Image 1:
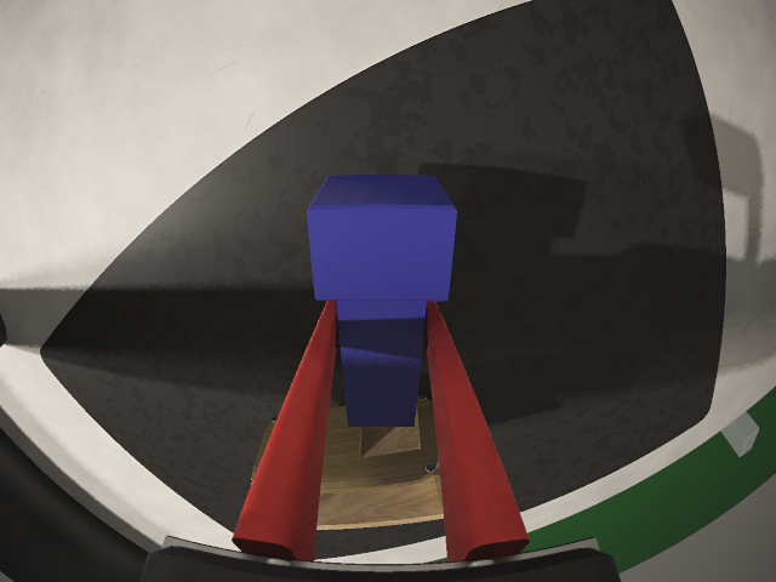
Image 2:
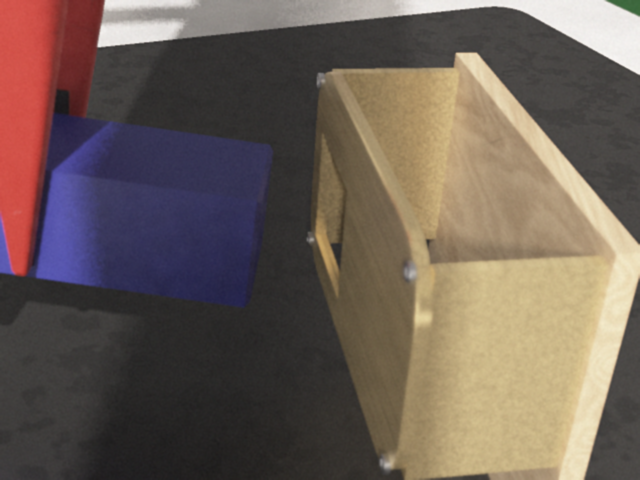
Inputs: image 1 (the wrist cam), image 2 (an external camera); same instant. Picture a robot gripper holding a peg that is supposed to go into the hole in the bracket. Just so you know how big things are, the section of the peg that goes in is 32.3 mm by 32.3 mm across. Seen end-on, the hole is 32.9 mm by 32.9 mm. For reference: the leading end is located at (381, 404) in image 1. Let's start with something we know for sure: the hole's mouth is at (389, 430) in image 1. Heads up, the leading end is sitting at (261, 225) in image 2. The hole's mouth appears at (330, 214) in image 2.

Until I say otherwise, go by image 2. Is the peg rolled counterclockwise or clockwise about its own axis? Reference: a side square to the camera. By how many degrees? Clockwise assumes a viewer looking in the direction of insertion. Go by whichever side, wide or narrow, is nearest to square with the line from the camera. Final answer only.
30.5° clockwise
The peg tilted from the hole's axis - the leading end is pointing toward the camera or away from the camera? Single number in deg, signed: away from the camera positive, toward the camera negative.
-9.8
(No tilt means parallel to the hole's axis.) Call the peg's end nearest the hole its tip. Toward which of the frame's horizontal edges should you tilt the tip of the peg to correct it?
Toward the top edge
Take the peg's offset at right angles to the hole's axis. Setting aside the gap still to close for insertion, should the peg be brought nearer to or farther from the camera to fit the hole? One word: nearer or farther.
nearer
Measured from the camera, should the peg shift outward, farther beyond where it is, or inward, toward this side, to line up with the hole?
Inward
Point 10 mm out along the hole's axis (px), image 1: (385, 418)
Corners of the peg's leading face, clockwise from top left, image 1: (354, 383), (408, 383), (411, 426), (350, 426)
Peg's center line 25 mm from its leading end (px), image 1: (381, 369)
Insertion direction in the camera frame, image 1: [0.24, 0.86, 0.46]
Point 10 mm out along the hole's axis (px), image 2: (293, 215)
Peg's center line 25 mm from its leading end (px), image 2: (169, 211)
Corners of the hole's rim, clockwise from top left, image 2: (322, 132), (347, 190), (337, 299), (315, 234)
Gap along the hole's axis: 18.5 mm
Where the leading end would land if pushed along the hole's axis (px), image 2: (329, 222)
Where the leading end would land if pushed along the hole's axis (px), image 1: (389, 427)
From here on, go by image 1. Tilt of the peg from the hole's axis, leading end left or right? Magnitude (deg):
12.4° left
